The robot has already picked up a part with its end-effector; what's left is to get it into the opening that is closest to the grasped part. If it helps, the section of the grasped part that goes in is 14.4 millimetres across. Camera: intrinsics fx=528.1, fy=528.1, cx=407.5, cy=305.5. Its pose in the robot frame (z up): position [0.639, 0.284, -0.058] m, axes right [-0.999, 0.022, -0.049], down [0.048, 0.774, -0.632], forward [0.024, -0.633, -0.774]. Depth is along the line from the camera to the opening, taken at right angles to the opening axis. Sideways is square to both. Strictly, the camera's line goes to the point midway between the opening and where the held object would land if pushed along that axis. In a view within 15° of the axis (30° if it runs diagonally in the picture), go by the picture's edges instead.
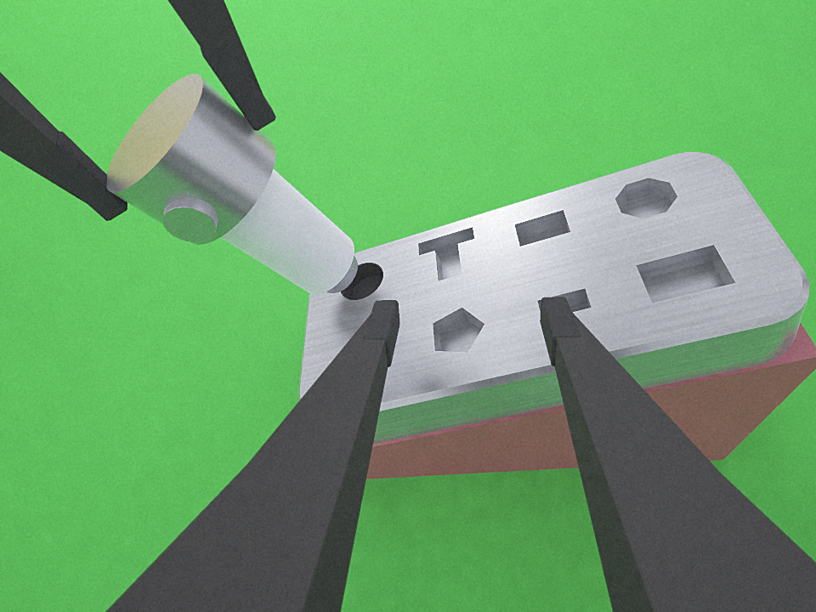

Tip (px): x=340, y=274
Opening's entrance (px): x=361, y=280
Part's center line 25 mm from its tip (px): x=283, y=230
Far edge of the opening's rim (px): x=352, y=268
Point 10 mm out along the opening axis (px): x=347, y=261
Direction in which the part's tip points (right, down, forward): [0.55, 0.44, 0.71]
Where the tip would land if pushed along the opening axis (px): x=350, y=287
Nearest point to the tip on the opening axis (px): x=351, y=267
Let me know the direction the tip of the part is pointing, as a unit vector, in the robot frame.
[-0.51, -0.10, -0.85]
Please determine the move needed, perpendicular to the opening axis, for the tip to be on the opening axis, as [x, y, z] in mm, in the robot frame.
[-3.6, -1.6, 1.2]
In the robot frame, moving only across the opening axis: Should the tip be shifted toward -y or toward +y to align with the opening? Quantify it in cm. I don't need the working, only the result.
-y, 0.2 cm
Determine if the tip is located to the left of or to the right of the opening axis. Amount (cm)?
Left, 0.4 cm
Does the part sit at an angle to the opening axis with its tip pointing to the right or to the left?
Right
